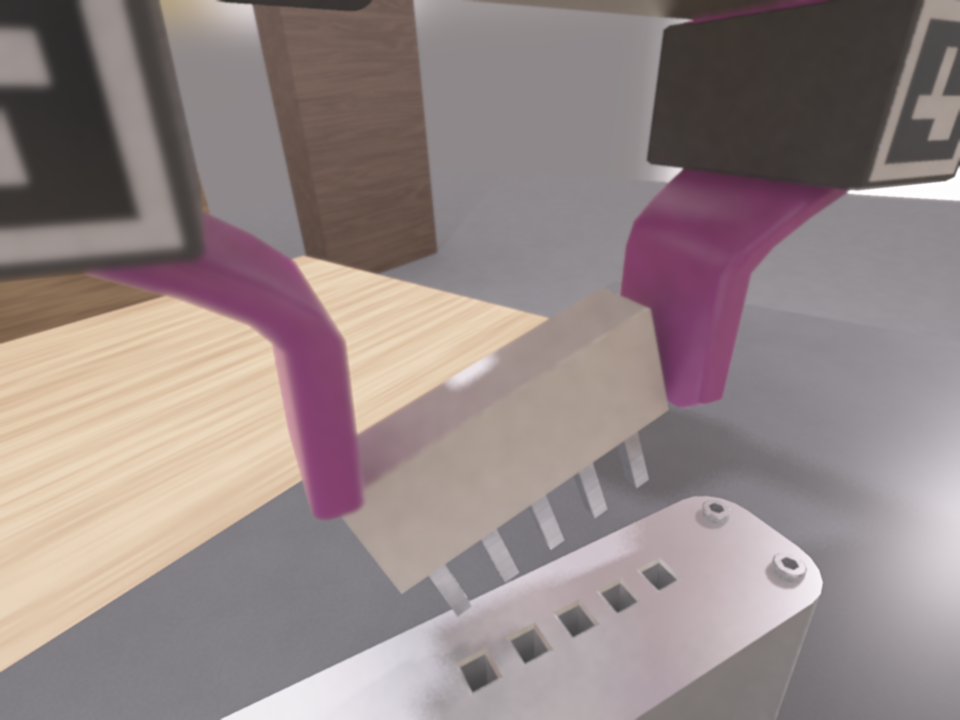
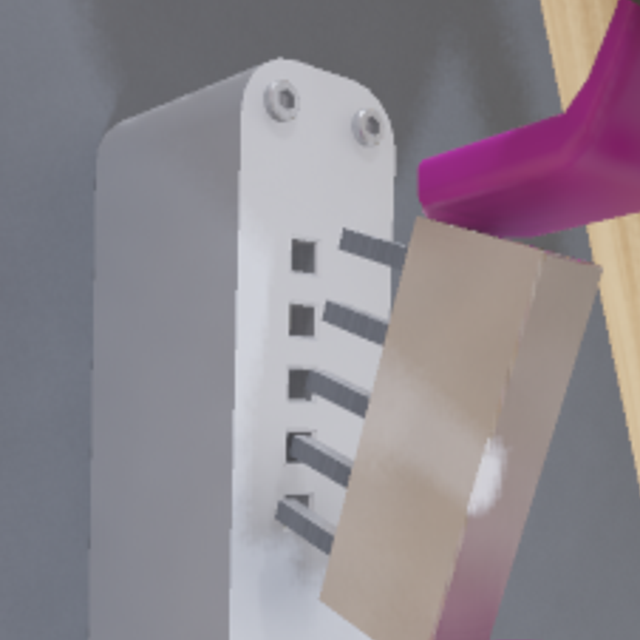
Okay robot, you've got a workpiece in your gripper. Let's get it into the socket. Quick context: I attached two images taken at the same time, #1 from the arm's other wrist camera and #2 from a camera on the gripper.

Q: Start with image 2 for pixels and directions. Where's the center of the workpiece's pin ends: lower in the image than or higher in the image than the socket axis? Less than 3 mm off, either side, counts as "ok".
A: ok
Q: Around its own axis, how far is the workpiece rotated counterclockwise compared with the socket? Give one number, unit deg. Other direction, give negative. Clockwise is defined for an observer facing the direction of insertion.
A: -1
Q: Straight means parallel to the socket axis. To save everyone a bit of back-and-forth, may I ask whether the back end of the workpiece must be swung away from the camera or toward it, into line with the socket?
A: Away
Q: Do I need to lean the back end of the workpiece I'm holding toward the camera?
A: No.
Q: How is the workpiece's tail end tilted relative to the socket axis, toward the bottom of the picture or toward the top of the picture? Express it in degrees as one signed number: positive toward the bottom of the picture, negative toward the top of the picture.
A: +18
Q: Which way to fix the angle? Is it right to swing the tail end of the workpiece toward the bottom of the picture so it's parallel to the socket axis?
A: No
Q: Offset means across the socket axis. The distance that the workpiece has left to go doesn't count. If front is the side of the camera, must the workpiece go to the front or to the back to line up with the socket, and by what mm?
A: To the back, 6.2 mm.
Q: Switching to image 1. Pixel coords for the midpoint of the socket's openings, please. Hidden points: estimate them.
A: [575, 618]
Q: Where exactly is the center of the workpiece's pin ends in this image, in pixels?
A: [553, 539]
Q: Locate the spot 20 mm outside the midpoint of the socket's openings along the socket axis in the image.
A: [580, 516]
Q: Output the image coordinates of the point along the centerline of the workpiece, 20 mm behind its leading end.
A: [513, 447]
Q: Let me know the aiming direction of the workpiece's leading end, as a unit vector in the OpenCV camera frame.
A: [0.33, 0.77, 0.55]
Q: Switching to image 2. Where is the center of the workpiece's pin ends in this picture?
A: [315, 379]
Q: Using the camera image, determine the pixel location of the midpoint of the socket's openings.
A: [302, 384]
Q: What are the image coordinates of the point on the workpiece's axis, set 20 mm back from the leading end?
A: [431, 437]
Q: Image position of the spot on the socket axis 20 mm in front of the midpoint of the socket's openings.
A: [413, 382]
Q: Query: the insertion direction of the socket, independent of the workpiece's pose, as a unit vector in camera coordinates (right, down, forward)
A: [-0.68, -0.06, 0.73]
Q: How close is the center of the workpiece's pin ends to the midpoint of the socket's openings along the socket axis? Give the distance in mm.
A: 10.2 mm
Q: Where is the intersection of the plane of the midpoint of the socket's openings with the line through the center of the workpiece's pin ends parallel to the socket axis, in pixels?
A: [262, 380]
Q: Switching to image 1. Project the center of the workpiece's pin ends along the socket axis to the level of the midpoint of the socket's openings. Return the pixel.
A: [552, 587]
